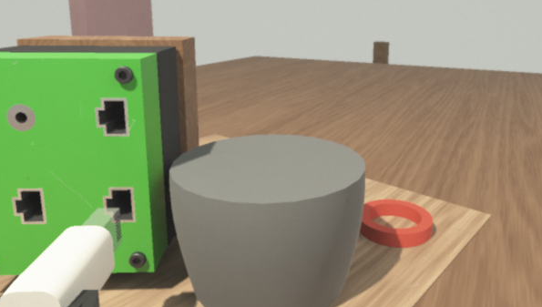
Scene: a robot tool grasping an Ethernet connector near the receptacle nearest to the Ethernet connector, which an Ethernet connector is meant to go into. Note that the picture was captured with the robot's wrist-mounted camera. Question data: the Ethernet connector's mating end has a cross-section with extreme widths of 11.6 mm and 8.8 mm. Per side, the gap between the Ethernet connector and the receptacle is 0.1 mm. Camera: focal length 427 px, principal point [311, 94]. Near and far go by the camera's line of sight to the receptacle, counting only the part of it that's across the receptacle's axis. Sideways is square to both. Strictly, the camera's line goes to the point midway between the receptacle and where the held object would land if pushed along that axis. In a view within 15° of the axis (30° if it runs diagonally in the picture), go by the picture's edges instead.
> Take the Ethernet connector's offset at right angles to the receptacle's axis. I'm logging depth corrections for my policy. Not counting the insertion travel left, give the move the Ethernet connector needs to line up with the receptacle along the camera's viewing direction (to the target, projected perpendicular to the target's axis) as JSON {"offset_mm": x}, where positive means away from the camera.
{"offset_mm": 5.0}
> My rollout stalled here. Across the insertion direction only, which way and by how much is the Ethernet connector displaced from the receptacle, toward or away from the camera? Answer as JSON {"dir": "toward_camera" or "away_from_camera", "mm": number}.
{"dir": "toward_camera", "mm": 5.0}
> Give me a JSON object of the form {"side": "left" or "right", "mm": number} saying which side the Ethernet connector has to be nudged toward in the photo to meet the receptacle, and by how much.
{"side": "left", "mm": 1.2}
